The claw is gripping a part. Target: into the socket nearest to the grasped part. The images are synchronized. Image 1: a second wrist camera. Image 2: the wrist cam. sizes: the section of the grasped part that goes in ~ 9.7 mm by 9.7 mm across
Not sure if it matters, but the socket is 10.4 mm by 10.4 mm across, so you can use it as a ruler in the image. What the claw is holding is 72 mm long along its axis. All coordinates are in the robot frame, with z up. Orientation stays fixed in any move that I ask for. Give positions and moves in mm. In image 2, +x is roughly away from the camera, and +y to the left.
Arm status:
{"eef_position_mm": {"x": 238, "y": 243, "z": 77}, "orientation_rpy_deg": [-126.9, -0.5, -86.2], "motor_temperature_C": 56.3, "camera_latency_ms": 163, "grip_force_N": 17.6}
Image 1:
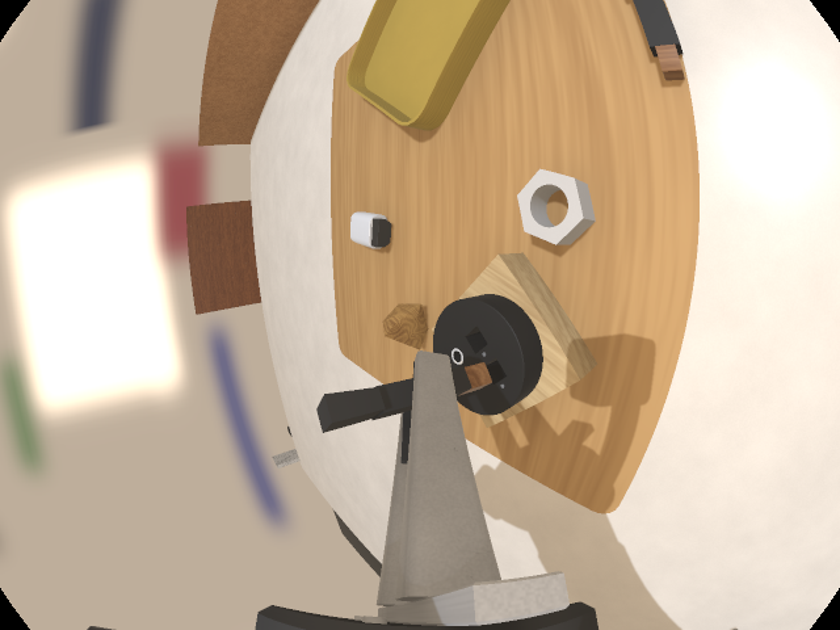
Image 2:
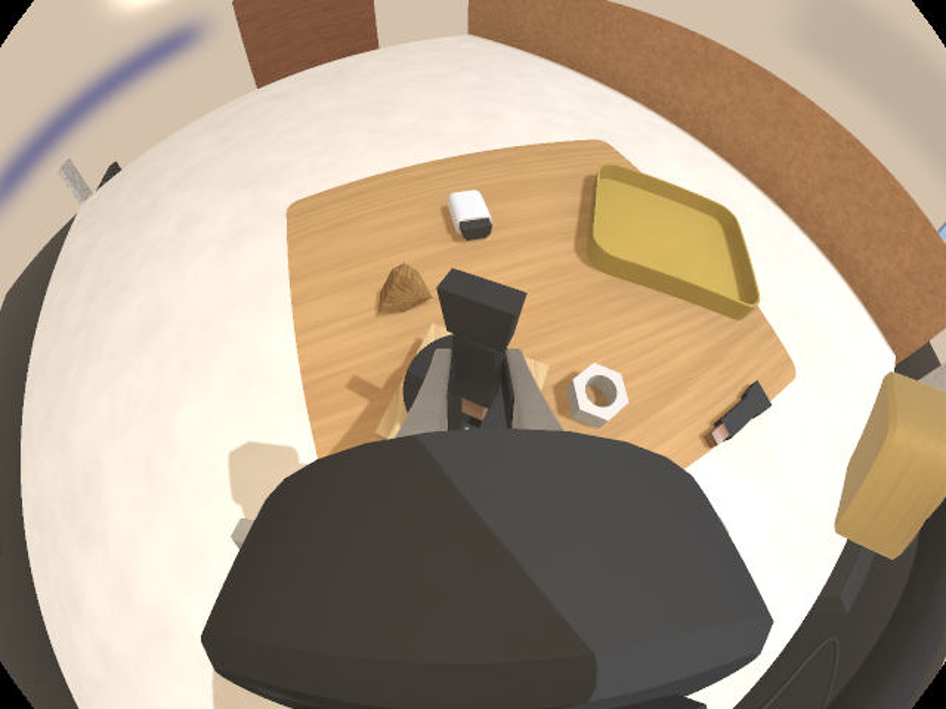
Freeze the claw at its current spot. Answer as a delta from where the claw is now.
{"x": 0, "y": 0, "z": 0}

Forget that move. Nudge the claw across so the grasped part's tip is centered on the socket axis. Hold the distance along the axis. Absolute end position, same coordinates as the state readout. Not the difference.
{"x": 238, "y": 244, "z": 77}
